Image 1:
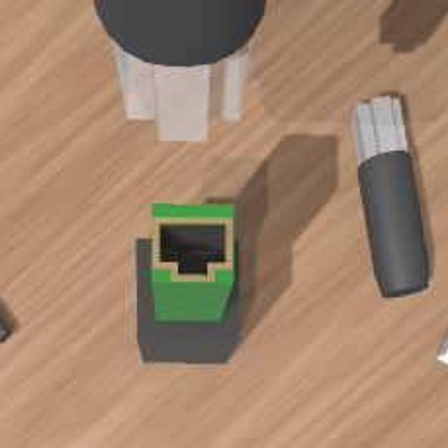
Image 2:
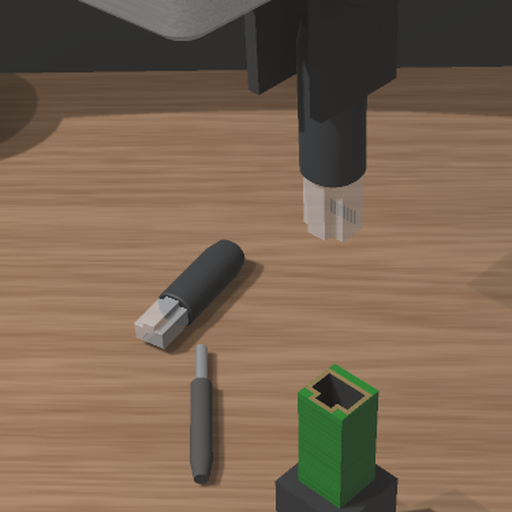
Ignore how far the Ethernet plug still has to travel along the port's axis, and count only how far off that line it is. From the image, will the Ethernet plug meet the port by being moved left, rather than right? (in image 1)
No

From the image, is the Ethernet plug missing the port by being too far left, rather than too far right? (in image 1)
Yes

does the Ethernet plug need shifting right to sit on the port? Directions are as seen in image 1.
yes
